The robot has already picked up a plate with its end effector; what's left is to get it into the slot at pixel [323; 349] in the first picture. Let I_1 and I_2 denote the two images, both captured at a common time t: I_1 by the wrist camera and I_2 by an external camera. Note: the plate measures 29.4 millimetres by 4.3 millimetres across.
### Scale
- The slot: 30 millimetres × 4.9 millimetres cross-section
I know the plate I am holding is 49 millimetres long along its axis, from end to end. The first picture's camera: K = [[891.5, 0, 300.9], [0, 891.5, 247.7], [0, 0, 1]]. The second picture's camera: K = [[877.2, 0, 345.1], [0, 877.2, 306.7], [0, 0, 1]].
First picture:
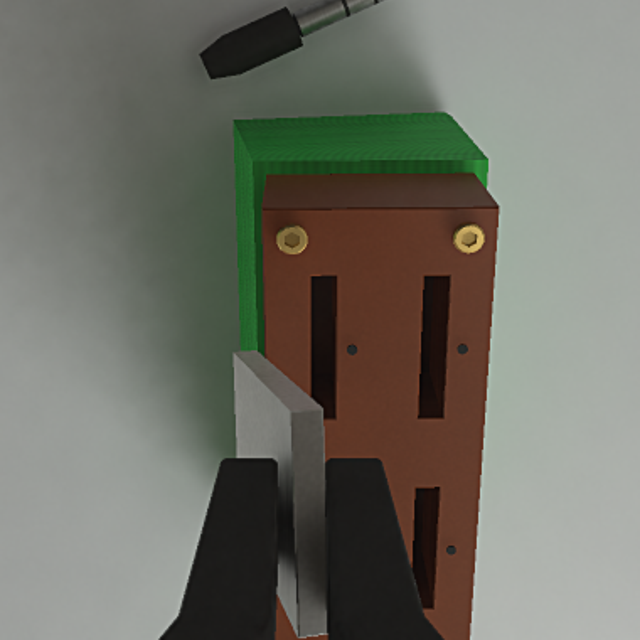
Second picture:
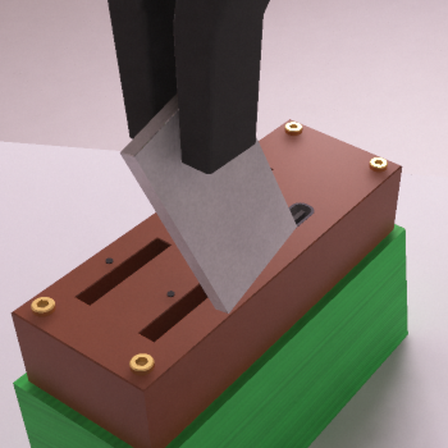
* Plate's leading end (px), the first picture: (247, 431)
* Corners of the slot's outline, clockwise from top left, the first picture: (310, 276), (336, 276), (335, 418), (310, 419)
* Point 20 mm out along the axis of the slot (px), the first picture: (326, 400)
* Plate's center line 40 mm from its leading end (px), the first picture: (294, 500)
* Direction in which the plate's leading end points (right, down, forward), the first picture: [-0.22, -0.04, 0.97]
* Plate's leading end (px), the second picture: (257, 267)
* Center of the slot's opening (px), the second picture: (187, 303)
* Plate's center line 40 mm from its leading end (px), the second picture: (191, 141)
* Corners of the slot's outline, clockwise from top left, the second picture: (138, 333), (218, 268), (232, 276), (154, 341)
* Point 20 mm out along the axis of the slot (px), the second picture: (183, 241)
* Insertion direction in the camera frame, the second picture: [-0.07, 0.73, 0.68]
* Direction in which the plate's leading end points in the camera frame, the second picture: [0.27, 0.62, 0.73]
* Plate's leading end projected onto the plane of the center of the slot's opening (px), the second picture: (257, 304)
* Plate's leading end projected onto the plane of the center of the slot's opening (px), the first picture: (251, 398)

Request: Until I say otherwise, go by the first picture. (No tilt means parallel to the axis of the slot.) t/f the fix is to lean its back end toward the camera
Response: false

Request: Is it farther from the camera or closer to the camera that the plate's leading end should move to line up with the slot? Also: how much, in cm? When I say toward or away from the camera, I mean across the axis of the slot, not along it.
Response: Closer, 1.09 cm

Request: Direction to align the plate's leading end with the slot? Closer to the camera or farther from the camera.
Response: Closer

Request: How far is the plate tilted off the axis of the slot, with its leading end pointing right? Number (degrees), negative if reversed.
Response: -12
